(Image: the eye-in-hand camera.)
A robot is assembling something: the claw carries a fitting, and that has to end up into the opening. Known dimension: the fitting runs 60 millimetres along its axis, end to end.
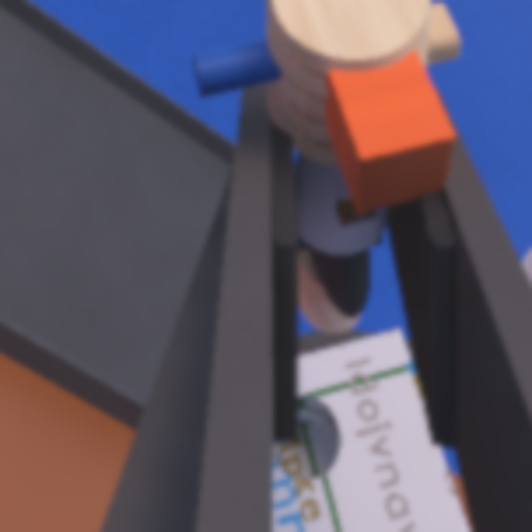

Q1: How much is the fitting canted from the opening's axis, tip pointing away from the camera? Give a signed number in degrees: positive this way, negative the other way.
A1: -1
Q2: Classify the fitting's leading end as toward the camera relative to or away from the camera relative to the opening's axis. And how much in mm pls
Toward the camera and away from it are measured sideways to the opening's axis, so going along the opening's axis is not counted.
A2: Away, 9.2 mm
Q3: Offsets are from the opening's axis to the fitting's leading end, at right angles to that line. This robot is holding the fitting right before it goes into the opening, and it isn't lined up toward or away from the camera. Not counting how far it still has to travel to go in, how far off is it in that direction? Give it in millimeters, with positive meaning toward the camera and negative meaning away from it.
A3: -9.2 mm
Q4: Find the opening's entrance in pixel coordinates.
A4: [304, 436]
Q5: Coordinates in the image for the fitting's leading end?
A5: [331, 299]
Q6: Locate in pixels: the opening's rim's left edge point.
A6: [269, 430]
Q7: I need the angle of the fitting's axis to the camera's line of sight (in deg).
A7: 25°
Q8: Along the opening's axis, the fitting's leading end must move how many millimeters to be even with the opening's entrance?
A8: 19.1 mm
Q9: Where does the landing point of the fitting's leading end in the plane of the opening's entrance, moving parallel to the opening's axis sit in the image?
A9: [326, 363]
